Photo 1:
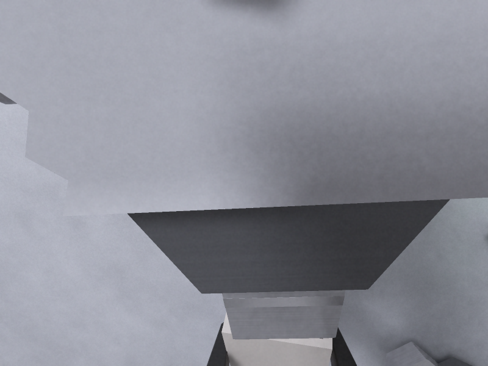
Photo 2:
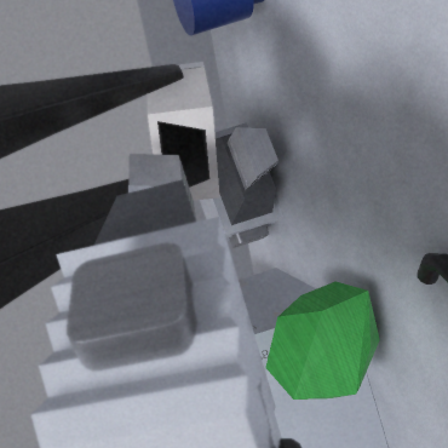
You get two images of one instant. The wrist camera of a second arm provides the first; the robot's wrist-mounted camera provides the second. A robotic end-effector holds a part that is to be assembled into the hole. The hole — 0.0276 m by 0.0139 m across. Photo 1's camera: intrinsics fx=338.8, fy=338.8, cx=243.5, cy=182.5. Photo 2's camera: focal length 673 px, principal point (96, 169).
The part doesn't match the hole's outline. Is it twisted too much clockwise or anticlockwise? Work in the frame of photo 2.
anticlockwise
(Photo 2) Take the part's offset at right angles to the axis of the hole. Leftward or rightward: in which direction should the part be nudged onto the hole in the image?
Rightward
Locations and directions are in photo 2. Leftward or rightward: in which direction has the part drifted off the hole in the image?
Leftward
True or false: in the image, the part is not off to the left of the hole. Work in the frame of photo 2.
False
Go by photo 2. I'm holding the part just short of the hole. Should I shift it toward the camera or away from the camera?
I should shift it toward the camera.
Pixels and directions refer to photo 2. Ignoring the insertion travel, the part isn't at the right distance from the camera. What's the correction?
Bring it closer to the camera.
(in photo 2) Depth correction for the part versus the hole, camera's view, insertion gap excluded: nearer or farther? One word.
nearer
